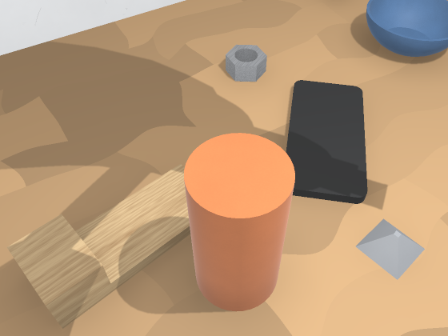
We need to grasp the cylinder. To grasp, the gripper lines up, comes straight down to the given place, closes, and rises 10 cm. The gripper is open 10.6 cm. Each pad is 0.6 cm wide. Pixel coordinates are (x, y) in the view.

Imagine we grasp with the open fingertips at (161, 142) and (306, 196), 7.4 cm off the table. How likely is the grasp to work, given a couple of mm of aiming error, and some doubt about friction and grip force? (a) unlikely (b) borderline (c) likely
a
